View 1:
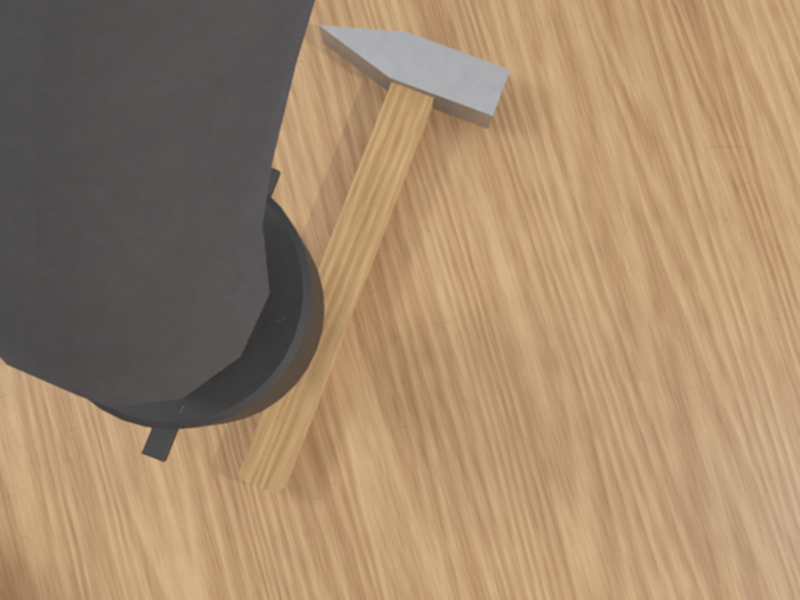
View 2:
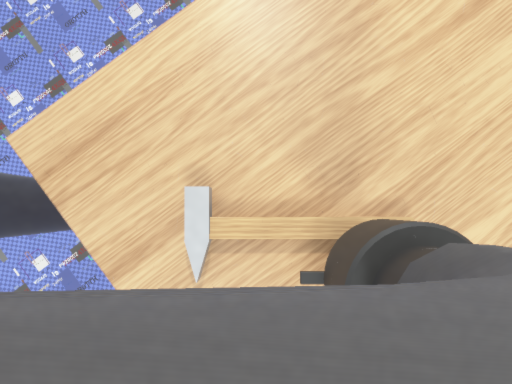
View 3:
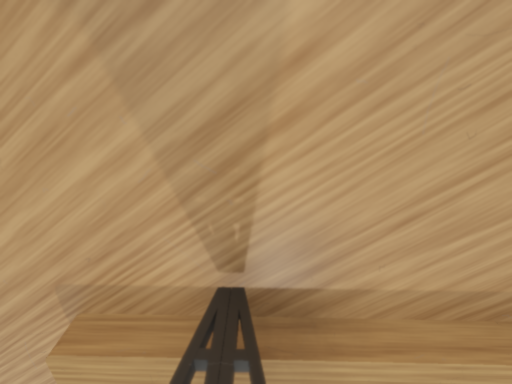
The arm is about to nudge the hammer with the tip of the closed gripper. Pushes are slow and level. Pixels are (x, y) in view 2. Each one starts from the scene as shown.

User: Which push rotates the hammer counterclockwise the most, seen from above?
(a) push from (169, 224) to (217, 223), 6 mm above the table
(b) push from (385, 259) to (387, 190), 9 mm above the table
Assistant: (b)

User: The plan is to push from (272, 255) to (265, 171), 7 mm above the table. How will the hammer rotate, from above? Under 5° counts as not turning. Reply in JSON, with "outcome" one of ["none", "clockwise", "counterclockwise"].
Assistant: {"outcome": "counterclockwise"}

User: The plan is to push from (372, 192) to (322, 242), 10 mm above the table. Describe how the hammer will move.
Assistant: It slides, and turns clockwise by about 15° (seen from above).

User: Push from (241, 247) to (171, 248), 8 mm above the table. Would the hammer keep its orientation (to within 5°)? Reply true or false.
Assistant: false

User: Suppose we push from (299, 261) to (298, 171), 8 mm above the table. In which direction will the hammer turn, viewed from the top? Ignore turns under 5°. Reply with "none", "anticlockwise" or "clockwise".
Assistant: anticlockwise

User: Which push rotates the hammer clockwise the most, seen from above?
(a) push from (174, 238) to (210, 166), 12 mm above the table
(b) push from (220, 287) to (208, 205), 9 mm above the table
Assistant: (a)
